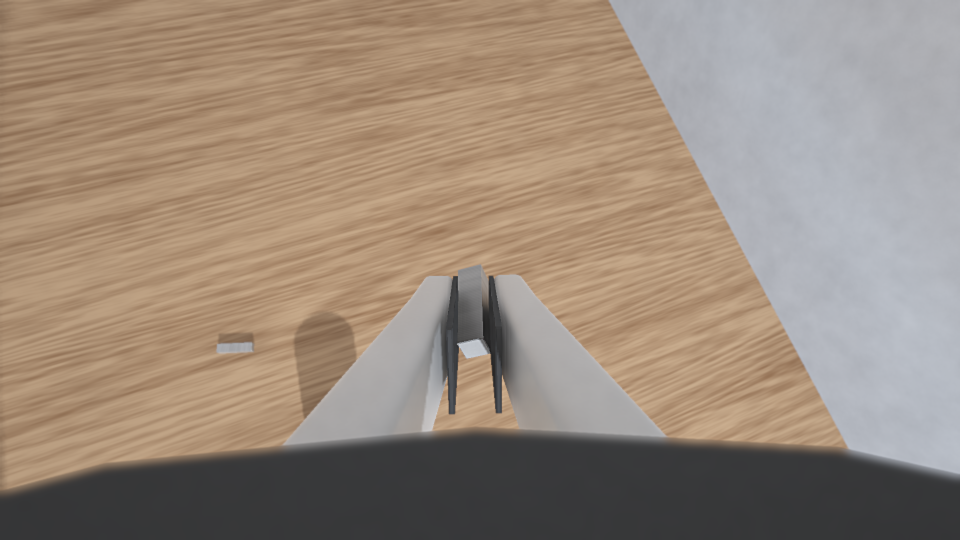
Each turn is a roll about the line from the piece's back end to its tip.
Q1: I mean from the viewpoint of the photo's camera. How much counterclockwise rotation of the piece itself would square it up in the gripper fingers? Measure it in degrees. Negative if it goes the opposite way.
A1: -19

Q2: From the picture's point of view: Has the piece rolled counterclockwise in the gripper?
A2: yes

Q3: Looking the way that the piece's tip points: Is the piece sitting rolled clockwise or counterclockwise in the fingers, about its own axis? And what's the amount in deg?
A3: counterclockwise, 19 degrees

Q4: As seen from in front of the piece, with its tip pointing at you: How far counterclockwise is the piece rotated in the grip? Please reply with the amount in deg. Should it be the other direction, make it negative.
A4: -19
